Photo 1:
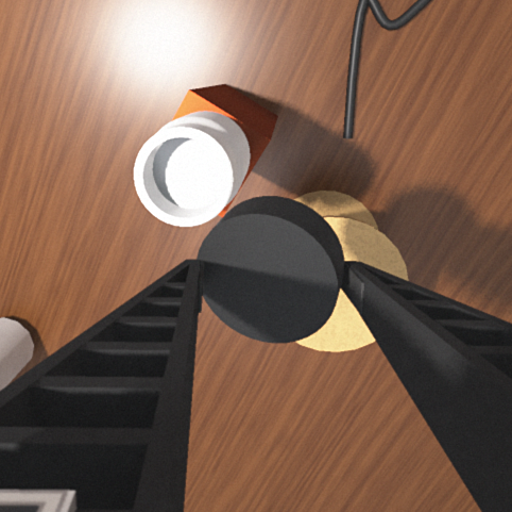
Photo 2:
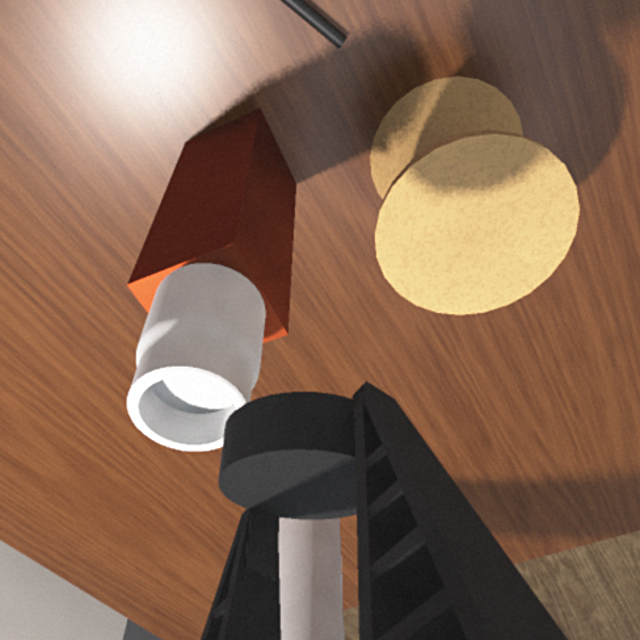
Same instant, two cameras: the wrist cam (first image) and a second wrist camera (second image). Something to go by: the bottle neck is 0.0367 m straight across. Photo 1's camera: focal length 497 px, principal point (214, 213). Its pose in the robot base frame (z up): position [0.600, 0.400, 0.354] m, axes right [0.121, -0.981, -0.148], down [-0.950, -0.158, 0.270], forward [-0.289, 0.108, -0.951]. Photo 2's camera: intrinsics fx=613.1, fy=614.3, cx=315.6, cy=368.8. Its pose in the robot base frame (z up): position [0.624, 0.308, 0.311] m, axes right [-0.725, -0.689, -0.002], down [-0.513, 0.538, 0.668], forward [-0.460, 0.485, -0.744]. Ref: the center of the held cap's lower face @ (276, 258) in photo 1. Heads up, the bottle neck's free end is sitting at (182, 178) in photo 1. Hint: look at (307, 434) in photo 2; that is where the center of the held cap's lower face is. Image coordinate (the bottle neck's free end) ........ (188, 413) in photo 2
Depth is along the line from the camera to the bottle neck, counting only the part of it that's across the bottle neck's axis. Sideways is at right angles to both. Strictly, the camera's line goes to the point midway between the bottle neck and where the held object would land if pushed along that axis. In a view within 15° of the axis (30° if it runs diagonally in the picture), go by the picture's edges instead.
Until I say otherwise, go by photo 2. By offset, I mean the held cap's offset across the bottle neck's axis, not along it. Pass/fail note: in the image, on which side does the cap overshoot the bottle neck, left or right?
Right

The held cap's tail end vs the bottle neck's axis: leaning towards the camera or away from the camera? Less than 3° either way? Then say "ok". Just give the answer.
Away

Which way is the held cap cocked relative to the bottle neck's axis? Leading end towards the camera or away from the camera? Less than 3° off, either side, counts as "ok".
Towards

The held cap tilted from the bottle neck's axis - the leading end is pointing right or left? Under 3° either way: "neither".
neither

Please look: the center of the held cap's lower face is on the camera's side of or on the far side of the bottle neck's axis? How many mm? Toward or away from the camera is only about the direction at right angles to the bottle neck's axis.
22 mm to the camera's side

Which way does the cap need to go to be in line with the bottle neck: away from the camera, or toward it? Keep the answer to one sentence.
It needs to go away from the camera.

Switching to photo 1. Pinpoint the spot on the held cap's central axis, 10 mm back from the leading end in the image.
(267, 273)

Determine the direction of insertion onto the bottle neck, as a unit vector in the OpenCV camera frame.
[0.15, -0.27, 0.95]

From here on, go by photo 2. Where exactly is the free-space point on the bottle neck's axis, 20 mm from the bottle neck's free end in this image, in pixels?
(176, 464)

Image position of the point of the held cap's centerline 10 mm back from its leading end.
(306, 470)

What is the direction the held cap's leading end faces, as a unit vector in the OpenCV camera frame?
[0.02, -0.83, 0.56]

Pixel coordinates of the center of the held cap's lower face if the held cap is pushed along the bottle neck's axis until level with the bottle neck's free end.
(308, 373)

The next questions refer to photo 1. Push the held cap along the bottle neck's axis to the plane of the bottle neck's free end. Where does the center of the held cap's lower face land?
(277, 235)

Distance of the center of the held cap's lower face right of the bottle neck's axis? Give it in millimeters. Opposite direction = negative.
40

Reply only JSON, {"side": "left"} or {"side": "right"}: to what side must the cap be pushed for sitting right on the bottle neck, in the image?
{"side": "left"}
